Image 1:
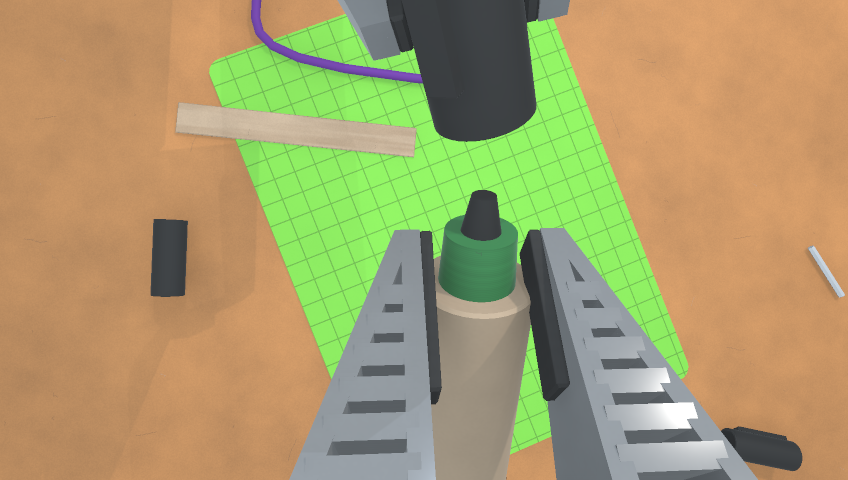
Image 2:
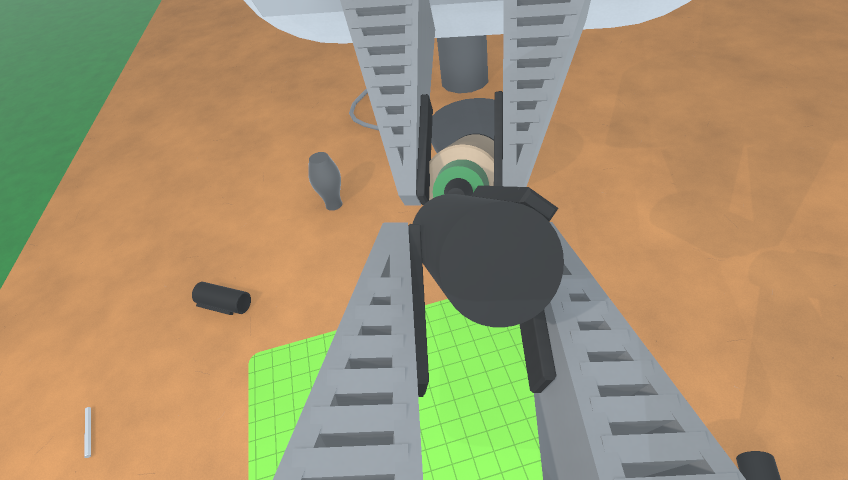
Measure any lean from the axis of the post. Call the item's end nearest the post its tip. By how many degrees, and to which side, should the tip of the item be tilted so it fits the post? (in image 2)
16° to the right
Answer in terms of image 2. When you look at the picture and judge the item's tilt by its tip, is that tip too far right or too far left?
The tip is too far left.
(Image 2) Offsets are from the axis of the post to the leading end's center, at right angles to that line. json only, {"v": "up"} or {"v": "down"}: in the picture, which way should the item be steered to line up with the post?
{"v": "up"}
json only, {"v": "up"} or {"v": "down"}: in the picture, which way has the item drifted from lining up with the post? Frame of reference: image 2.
{"v": "down"}
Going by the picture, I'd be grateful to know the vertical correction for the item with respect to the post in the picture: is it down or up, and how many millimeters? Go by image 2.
Up, 6 mm
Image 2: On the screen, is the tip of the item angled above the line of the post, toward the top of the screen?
No
